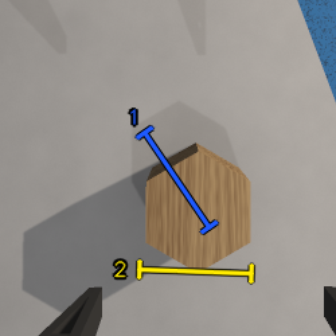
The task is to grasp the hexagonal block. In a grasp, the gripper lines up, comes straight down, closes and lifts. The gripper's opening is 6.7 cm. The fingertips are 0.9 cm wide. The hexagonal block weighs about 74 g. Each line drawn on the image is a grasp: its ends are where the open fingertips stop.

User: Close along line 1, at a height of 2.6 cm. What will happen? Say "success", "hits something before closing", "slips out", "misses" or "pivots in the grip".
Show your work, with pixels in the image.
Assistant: Open fingertips: (144, 132) and (209, 227)
Way in: a finger hits the hexagonal block at (208, 248).
Answer: hits something before closing
